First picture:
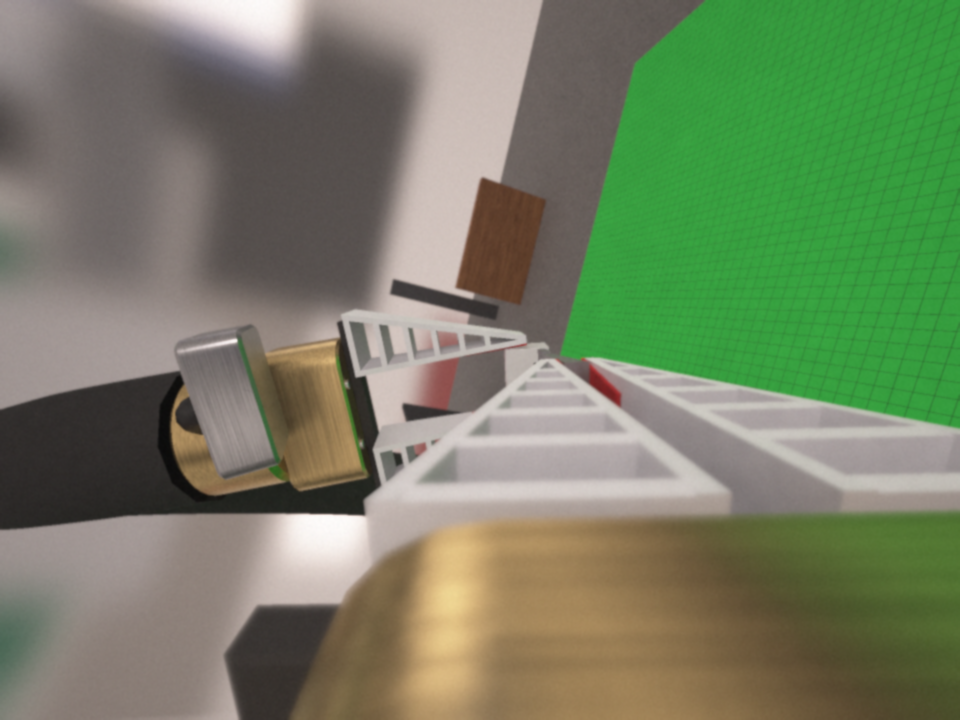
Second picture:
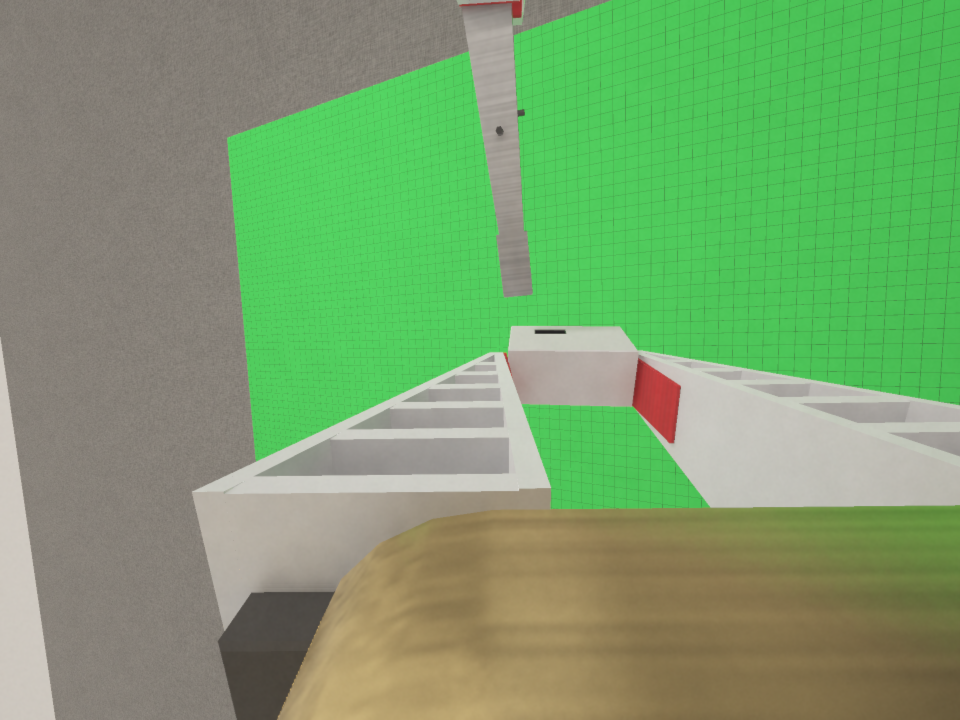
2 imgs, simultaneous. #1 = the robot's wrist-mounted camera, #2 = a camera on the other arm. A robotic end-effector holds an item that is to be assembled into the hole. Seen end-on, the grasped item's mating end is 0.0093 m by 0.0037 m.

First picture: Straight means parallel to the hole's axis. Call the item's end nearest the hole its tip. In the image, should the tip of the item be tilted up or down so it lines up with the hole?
up
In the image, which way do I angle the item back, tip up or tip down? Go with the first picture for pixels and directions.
Tip up
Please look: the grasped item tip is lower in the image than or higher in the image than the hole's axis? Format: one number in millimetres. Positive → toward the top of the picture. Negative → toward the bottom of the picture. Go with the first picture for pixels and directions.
10
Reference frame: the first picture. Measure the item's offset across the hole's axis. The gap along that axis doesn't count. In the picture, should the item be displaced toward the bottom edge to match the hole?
Yes
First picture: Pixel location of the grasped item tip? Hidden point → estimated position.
[541, 357]
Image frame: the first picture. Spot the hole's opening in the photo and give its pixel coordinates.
[537, 371]
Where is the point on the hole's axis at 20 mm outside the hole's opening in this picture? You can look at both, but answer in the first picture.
[542, 381]
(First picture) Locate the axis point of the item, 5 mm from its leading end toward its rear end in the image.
[542, 358]
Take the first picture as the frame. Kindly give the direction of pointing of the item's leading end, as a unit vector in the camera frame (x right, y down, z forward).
[0.03, -0.10, 0.99]
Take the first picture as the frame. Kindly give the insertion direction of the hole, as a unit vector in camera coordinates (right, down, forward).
[0.02, -0.21, 0.98]
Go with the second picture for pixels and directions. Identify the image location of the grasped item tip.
[518, 294]
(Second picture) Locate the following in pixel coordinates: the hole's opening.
[550, 331]
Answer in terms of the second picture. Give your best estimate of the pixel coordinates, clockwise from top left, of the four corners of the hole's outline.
[535, 329], [564, 329], [565, 333], [535, 333]
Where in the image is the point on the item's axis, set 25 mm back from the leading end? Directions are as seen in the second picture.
[509, 212]
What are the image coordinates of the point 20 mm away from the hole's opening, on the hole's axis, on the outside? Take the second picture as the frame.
[552, 270]
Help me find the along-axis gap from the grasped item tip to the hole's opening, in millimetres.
12
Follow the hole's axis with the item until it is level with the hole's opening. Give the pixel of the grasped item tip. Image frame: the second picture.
[518, 331]
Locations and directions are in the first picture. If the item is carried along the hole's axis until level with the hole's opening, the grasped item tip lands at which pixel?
[538, 353]
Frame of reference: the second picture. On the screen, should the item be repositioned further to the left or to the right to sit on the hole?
It should be repositioned further to the right.
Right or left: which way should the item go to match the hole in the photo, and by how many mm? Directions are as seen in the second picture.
Right, 10 mm
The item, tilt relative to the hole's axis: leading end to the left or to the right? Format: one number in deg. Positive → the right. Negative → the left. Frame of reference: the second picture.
6
